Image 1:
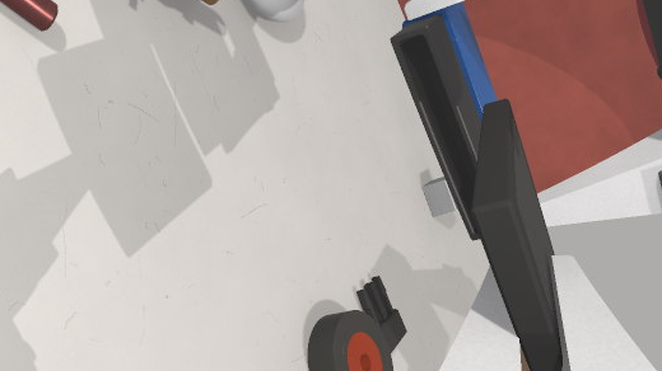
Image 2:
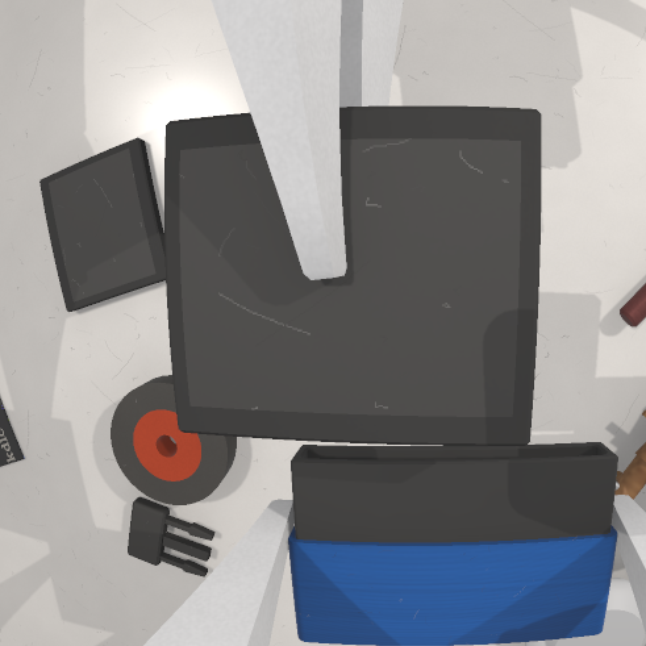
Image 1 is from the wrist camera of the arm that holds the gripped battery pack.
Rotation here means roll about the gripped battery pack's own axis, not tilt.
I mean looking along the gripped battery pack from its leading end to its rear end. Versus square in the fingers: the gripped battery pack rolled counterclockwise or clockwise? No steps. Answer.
Clockwise

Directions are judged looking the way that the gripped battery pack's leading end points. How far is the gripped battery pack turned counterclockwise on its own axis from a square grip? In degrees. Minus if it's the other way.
15.7
